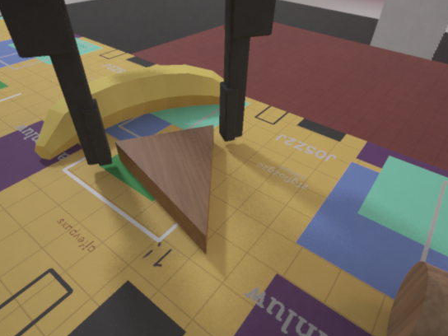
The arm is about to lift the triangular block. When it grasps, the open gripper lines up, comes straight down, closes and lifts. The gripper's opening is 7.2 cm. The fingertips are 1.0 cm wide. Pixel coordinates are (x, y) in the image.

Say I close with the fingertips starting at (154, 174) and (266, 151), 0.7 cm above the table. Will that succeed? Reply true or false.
false
